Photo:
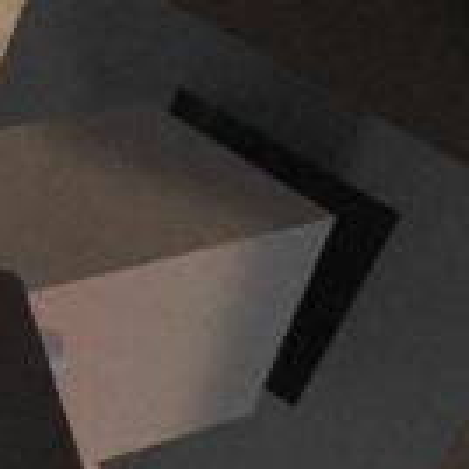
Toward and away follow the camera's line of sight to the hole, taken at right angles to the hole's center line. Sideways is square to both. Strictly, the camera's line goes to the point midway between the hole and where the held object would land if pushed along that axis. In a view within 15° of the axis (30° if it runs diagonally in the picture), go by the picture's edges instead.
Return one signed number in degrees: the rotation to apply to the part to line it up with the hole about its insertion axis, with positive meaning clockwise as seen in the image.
5
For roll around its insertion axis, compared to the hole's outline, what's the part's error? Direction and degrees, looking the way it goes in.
Counterclockwise 5°
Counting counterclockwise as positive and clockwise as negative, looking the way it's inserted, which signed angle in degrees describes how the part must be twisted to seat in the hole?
-5°
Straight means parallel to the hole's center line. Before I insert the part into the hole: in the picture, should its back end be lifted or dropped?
Dropped
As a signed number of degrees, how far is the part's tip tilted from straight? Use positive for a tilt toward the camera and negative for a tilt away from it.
+5°
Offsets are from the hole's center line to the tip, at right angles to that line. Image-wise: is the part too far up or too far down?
Too far up
